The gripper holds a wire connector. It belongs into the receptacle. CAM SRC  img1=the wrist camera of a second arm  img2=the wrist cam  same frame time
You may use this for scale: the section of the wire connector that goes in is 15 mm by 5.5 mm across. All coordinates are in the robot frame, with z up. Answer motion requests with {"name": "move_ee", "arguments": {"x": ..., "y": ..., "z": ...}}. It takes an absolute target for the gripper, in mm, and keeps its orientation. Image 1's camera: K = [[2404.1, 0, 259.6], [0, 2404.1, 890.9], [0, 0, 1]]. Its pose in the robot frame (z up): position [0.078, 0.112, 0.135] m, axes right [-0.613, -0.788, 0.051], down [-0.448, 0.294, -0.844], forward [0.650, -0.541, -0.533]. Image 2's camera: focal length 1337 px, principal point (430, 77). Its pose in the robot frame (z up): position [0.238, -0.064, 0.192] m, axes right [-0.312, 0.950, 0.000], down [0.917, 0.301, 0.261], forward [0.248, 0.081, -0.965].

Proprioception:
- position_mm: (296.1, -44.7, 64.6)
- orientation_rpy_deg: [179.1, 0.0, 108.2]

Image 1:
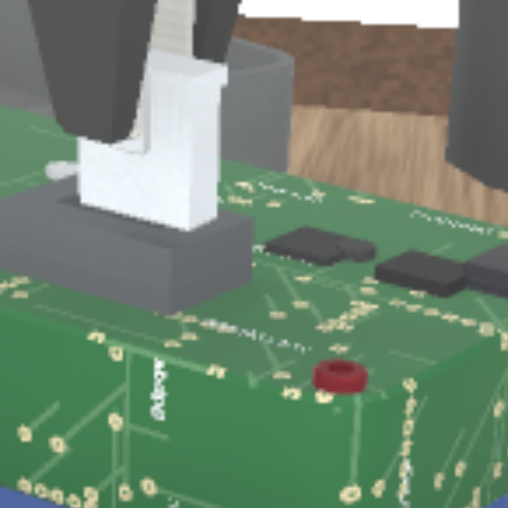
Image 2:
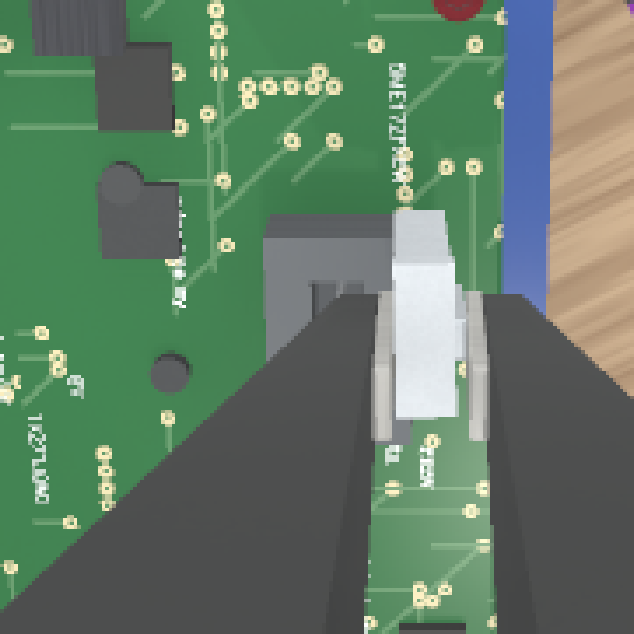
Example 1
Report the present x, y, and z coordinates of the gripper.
(296.1, -44.7, 64.6)
